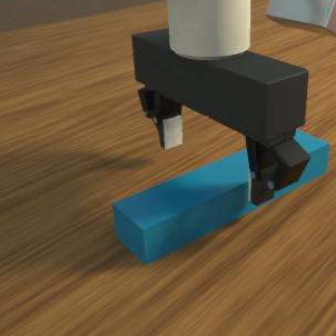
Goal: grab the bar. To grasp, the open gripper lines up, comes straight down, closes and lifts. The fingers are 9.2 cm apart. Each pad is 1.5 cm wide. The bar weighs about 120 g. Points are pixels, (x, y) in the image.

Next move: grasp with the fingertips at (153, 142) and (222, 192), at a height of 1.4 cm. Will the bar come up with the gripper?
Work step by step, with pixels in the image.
Way in: a finger hits the bar at (214, 184).
Answer: No
